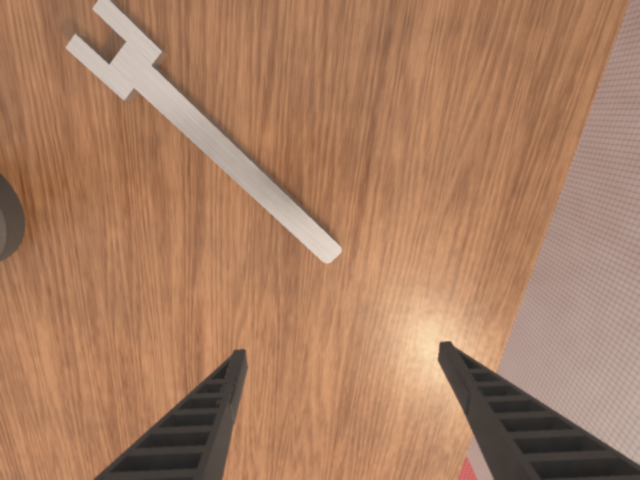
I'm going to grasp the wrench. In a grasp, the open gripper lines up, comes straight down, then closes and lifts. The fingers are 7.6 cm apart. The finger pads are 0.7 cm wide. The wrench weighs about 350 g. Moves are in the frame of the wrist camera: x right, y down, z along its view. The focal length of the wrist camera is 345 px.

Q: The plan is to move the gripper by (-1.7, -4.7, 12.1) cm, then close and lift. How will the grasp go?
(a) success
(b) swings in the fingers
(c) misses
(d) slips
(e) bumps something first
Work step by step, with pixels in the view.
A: Open fingertips: (258, 240) and (360, 236)
Their height above the table: 0.5 cm
Way in: clear.
The fingers overlap it by 0.5 cm from their tips.
Width at the pads: 3.1 cm
Once gripped, the pads press on it about 20° from head-on.
Weight: about 350 g
Center of mass: (215, 142), 9.6 cm horizontally from the middle of where it's gripped
That's more twist than the pads can resist.
Answer: b
